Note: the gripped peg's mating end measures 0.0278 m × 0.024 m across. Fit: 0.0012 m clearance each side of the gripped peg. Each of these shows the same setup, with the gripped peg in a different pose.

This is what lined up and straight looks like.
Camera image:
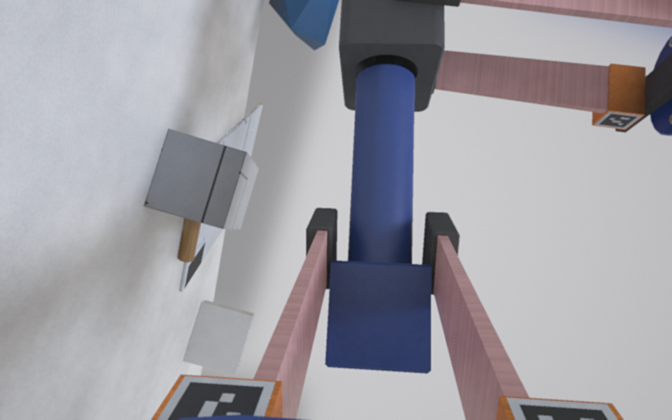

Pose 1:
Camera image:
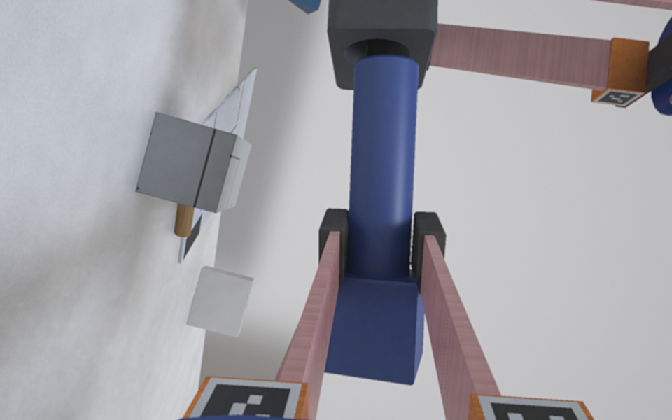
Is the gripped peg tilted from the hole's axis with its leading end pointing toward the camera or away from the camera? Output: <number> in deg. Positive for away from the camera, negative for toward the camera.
-9
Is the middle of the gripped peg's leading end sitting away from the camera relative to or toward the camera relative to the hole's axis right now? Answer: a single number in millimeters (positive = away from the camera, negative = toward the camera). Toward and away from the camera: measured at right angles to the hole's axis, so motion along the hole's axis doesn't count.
-10
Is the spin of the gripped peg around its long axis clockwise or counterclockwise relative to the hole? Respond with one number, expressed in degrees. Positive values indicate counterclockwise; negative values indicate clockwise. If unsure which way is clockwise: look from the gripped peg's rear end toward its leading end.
11

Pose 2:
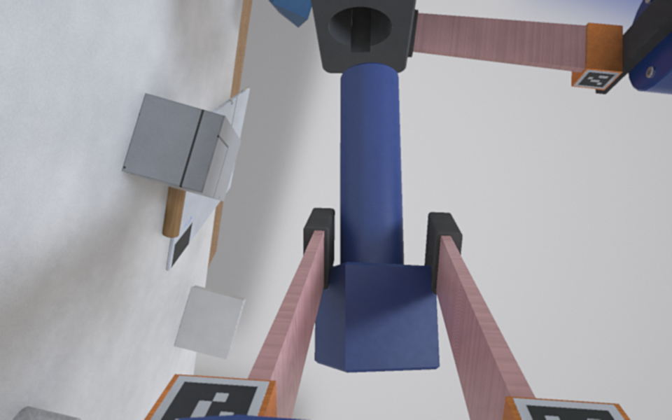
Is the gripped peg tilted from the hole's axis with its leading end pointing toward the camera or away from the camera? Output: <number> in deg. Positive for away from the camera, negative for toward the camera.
-1
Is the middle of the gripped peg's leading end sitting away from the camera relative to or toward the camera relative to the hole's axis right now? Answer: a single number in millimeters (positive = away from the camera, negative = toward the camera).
4
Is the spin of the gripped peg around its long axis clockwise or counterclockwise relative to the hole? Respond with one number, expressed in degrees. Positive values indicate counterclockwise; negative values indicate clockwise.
-23

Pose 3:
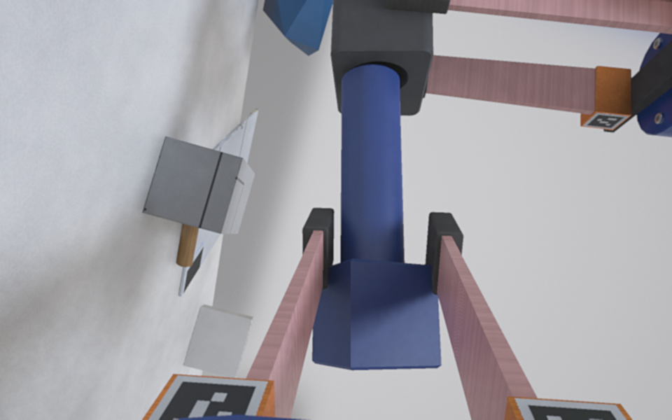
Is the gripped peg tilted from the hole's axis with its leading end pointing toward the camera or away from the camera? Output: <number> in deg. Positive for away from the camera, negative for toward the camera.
0
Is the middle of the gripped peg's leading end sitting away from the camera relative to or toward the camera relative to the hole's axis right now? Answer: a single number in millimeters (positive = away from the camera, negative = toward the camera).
-4
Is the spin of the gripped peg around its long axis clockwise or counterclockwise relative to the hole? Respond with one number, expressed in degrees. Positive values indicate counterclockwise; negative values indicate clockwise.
-27

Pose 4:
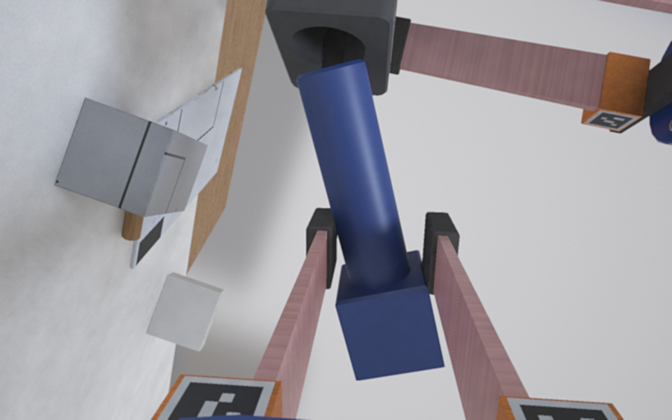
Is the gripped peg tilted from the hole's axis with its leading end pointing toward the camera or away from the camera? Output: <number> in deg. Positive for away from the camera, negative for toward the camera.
-26
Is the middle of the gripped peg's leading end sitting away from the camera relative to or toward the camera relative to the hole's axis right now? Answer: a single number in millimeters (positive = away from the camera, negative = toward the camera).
-2
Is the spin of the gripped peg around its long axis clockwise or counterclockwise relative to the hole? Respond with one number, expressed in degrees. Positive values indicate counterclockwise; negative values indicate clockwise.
2

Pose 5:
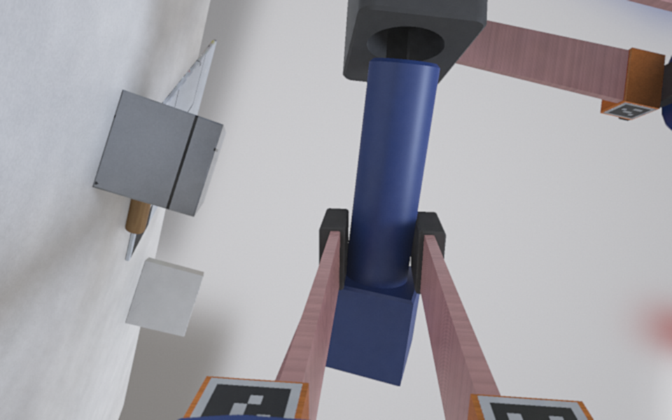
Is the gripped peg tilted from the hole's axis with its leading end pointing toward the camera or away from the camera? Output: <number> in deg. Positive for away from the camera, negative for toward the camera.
-21
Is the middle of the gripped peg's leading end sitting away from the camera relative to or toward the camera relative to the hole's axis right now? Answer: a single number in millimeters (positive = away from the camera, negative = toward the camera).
-1
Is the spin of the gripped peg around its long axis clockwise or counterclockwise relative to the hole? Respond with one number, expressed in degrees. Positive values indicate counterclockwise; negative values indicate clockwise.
20
